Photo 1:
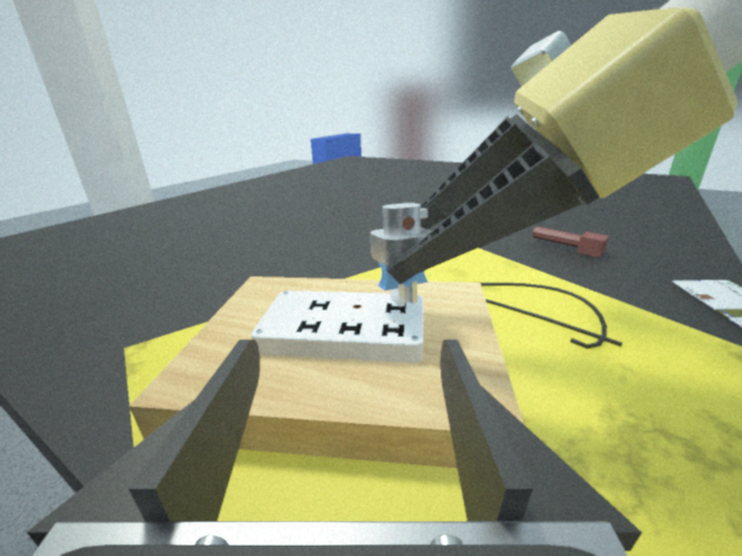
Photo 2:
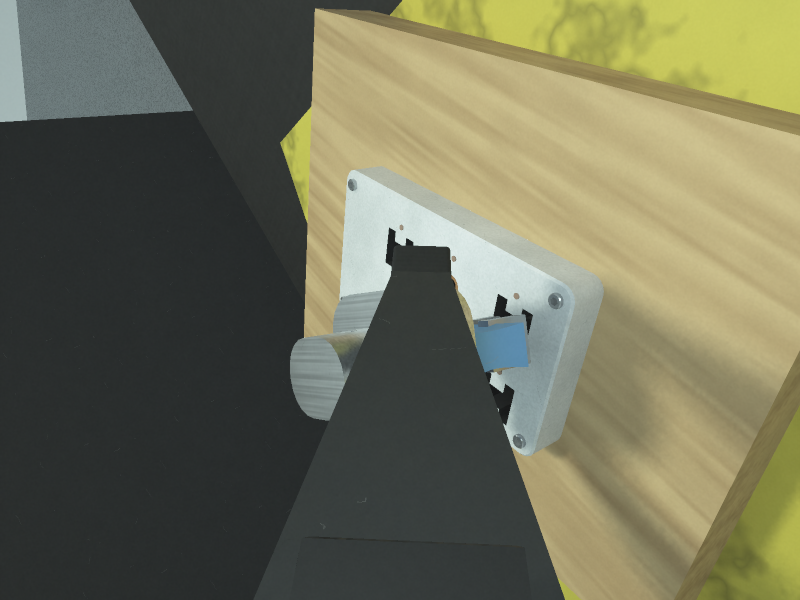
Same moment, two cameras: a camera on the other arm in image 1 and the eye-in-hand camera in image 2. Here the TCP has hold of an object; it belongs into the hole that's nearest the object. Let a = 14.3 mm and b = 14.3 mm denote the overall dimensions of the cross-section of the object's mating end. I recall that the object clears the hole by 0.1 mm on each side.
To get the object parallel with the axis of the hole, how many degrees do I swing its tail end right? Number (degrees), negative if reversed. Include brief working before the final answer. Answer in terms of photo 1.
Tip at [403, 301]
50 mm back along its center line: [402, 231]
If it were straight, that would be at [404, 234]
The difference has a component of 2.2 px left
At about 1.53 px/mm, that's 2.2 / 1.53 = 1.4 mm
Its tail end leans asin(1.4 / 50) = 2° that way, so its tip points right
Answer: 2
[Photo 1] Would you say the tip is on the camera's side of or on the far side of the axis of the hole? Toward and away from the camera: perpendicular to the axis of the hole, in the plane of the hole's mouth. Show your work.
Photo 1: tip at [403, 301], hole at [395, 307]
Photo 2: tip at [510, 339], hole at [510, 324]
Let g be the gap along the axis, d the offset away from photo 1's camera, and s the offset to the right in photo 1
s ≈ 5.6 mm
In photo 1 it looks 4.6 mm out along the axis: 0.86 g + 0.51 d - 0.01 s = 4.6
In photo 2 it looks 1.6 mm out along the axis: 0.72 g - 0.45 d - 0.53 s = 1.6
Solving: g = 5.9 mm, d = -0.8 mm
Answer: camera's side
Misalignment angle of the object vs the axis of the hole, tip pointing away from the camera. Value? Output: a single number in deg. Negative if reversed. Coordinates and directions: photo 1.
-8
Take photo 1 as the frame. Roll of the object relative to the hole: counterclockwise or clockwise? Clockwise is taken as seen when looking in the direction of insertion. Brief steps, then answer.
Across its tip, its midline runs from [395, 303] to [412, 299]
Matched to the hole, that would run from [394, 301] to [413, 301]
So it's rolled about 31° counterclockwise
Answer: counterclockwise
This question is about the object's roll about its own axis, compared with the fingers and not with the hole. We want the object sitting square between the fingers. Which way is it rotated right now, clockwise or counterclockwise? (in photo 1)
Right now it's rotated counterclockwise, by 31°.
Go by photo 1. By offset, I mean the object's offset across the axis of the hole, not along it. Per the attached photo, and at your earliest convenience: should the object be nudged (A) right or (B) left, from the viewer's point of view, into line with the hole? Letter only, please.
B
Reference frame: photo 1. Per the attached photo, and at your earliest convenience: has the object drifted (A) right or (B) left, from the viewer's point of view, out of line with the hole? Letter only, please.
A
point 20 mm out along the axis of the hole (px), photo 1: [395, 283]
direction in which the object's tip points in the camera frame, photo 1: [0.05, 0.95, 0.31]
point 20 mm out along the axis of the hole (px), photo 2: [463, 341]
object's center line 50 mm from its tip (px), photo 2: [375, 366]
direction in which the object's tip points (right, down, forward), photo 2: [0.78, -0.10, 0.61]
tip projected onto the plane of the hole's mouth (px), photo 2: [523, 333]
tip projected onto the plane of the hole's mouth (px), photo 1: [403, 308]
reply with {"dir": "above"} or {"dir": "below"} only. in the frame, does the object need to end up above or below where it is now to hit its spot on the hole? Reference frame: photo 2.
{"dir": "above"}
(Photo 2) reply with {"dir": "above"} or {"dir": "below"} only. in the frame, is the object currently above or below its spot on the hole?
{"dir": "below"}
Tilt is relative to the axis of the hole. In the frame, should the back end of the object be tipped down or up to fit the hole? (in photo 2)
down
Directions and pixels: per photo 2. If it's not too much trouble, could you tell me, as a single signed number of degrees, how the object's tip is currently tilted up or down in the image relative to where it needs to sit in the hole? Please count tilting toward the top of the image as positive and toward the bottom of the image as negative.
-7°
